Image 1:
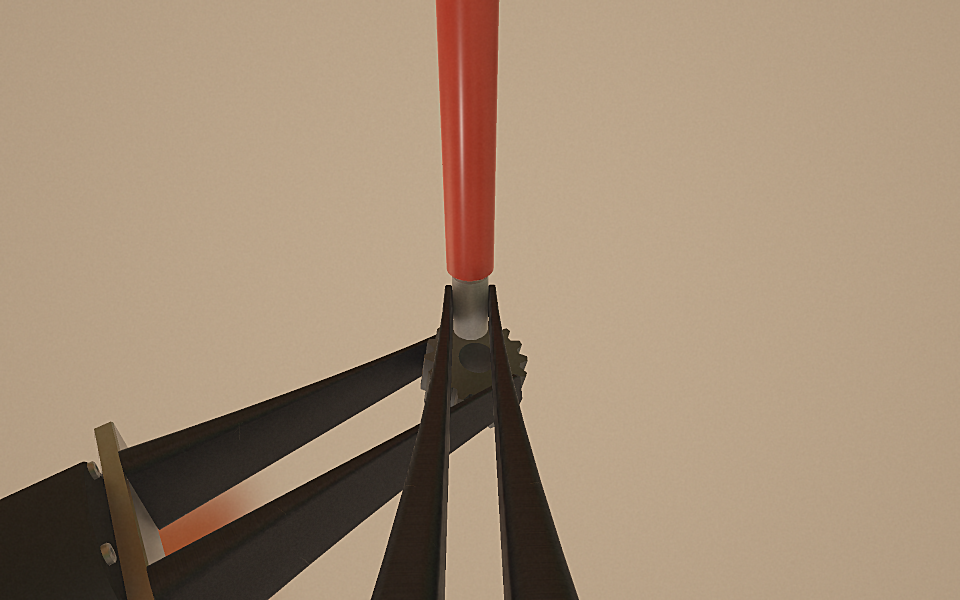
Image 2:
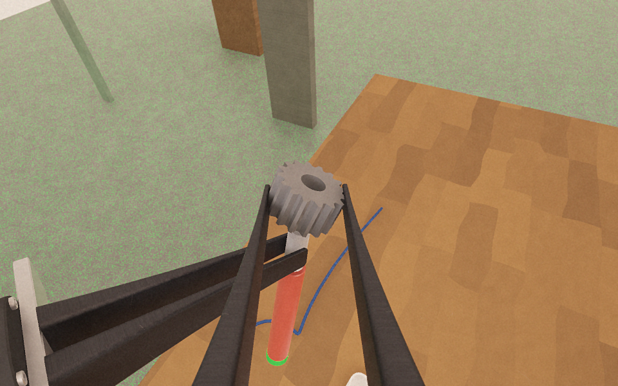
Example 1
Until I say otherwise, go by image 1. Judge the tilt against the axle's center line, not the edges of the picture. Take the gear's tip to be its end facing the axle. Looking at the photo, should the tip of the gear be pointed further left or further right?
It should be pointed further left.
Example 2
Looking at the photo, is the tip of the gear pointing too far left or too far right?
It's pointing too far right.
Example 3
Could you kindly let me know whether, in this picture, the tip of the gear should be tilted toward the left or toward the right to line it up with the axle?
The tip should be tilted toward the left.
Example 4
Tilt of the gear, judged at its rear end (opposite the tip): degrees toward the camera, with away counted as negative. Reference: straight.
-11°
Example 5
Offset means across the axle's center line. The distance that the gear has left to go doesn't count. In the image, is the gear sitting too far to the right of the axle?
Yes
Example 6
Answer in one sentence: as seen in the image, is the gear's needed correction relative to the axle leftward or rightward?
Its needed correction is leftward.
